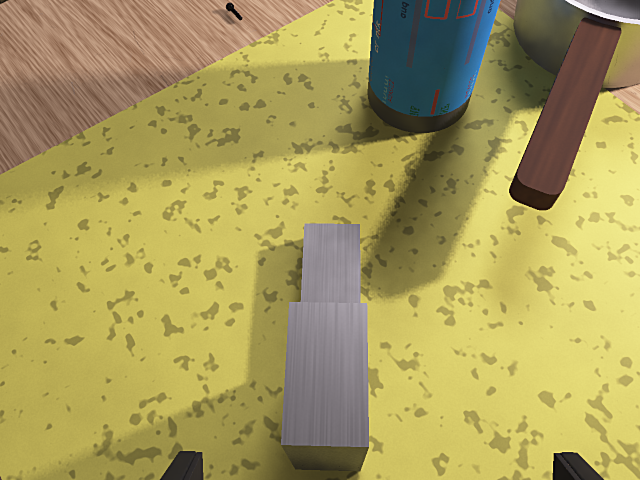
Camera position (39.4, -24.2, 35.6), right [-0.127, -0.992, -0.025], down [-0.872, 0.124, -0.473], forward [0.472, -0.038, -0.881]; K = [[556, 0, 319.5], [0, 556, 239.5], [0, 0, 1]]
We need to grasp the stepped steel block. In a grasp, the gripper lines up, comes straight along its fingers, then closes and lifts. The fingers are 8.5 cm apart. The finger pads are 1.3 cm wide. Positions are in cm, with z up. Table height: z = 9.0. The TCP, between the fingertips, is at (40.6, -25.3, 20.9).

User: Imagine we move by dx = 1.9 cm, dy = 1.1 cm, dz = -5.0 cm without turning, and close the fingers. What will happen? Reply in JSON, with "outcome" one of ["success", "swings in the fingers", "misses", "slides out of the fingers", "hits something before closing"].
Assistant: {"outcome": "swings in the fingers"}
